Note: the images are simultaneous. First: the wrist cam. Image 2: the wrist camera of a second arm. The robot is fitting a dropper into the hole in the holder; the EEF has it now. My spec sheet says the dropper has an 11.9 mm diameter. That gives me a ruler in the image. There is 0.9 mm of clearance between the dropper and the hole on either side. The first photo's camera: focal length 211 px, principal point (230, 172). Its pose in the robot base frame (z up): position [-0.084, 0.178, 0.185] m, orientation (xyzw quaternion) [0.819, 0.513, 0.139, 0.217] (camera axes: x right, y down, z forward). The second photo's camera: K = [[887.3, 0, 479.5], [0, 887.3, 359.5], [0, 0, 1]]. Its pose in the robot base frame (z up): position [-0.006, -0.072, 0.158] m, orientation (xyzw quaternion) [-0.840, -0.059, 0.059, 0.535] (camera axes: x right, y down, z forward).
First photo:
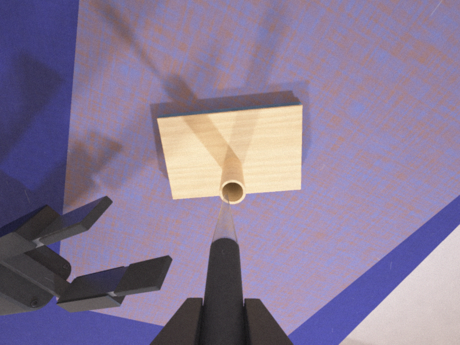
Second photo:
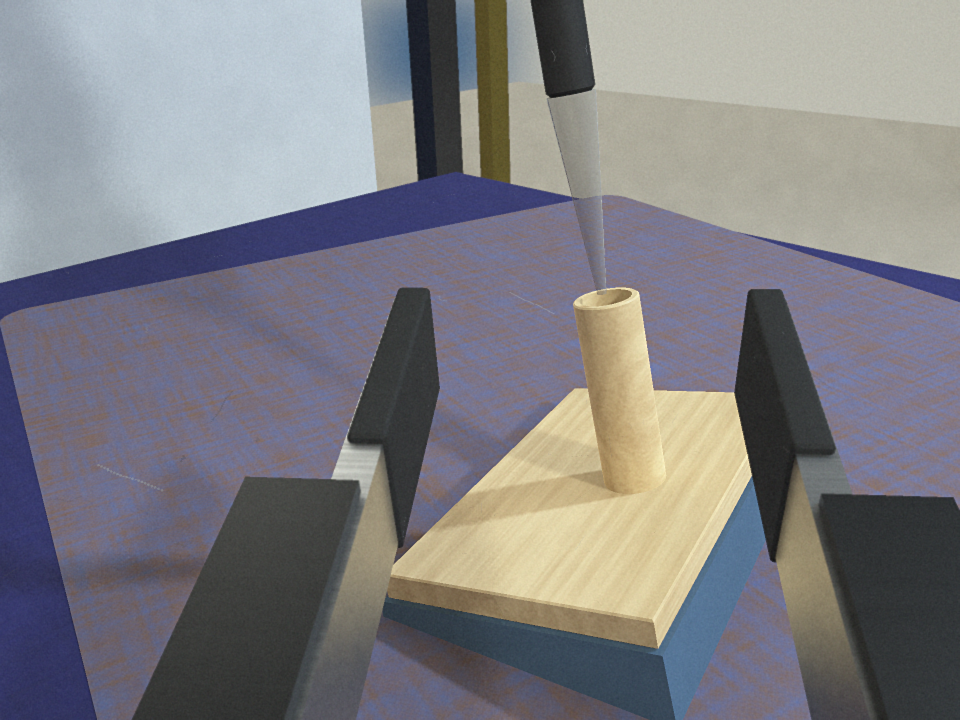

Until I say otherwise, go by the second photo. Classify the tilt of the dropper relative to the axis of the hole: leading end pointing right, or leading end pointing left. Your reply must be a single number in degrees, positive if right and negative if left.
-0.5
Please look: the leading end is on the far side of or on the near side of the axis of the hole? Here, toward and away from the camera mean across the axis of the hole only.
near side
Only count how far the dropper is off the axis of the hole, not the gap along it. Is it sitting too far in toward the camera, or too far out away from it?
Too far in toward the camera
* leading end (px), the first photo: (225, 196)
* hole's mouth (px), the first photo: (232, 192)
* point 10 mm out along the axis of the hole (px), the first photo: (232, 199)
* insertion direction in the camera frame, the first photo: [0.01, -0.33, 0.95]
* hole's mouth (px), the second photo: (605, 297)
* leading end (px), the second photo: (601, 293)
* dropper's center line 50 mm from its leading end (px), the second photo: (571, 93)
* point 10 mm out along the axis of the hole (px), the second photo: (599, 260)
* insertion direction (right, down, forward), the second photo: [0.20, 0.92, 0.32]
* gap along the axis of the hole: 2.5 mm
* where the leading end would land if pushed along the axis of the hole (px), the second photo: (603, 302)
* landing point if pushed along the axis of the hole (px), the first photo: (226, 194)
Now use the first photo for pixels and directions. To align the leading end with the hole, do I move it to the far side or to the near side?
near side
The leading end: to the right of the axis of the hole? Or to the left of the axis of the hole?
left
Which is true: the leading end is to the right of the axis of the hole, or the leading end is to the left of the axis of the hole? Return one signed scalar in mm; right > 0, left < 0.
-4.1
